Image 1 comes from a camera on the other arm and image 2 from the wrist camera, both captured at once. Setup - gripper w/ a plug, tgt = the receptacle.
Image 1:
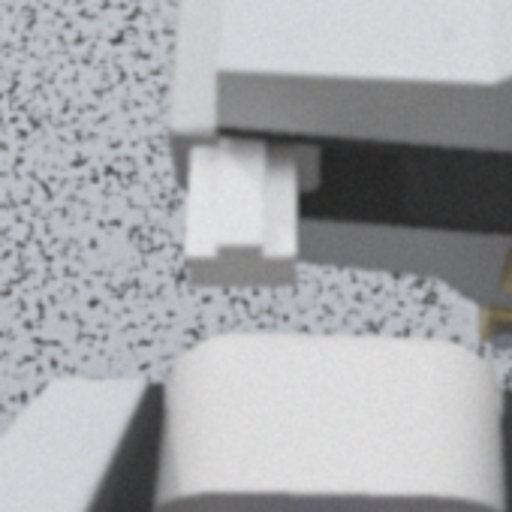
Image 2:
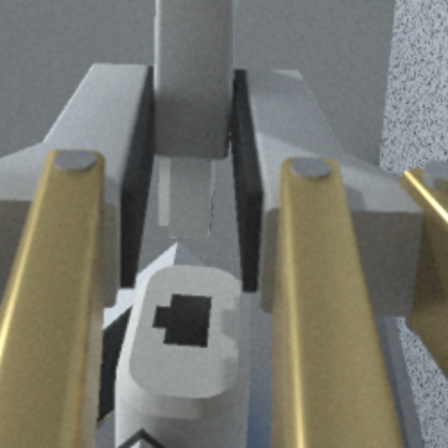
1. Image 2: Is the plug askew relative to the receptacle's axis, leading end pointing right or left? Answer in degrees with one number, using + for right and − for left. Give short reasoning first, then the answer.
Leading end at [192, 220]
30 mm back along its center line: [197, 51]
If it were straight, that would be at [197, 54]
The difference has a component of 0.4 px left
At about 6.18 px/mm, that's 0.4 / 6.18 = 0.1 mm
Its tail end leans asin(0.1 / 30) = 0° that way
=> 0
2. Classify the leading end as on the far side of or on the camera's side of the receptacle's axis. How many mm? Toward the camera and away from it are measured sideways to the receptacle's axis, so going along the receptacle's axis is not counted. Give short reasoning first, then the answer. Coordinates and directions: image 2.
Image 2: leading end at [192, 220], receptacle at [188, 319]
Image 1: leading end at [241, 272], receptacle at [327, 374]
Let g be the gap along the axis, d the offset away from image 2's camera, and s the offset to the right in image 2
s ≈ 0.0 mm
In image 2 it looks 15.2 mm out along the axis: 0.78 g + 0.63 d = 15.2
In image 1 it looks -9.7 mm across the axis (right is positive): -1.0 d - 0.06 s = -9.7
Solving: g = 11.7 mm, d = 9.7 mm
=> far side, 9.7 mm
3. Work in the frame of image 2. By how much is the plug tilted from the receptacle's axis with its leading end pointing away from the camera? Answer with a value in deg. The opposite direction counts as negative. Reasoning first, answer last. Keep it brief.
If it were straight, the plug would be seen about 58° from end-on
It's seen about 61° from end-on
Its tail end leans 61 - 58 = 3° away from the camera, so its leading end points towards the camera
=> -3
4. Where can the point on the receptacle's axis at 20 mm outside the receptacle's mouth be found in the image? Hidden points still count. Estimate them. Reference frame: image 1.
[333, 217]
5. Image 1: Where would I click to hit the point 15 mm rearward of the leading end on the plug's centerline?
[245, 163]
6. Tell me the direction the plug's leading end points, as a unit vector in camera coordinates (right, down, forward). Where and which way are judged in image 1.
[0.05, 0.83, -0.56]
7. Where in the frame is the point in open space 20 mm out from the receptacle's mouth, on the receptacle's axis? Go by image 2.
[192, 208]
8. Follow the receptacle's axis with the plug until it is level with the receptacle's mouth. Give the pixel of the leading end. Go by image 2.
[190, 280]
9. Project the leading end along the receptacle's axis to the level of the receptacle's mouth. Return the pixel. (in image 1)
[233, 368]
